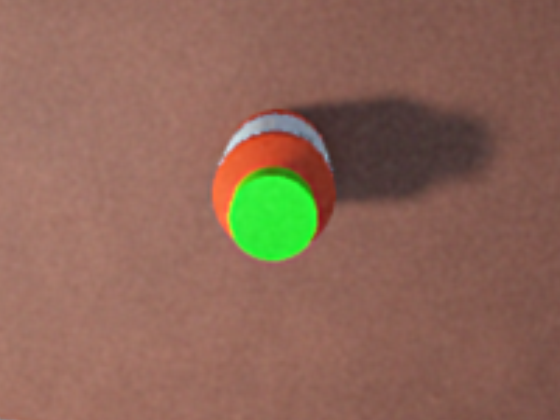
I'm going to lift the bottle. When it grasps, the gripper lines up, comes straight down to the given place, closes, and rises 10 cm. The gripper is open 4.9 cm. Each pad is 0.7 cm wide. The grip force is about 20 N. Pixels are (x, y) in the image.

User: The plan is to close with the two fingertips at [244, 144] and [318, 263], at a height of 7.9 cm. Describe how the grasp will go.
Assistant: It's held firmly, and lifts cleanly.
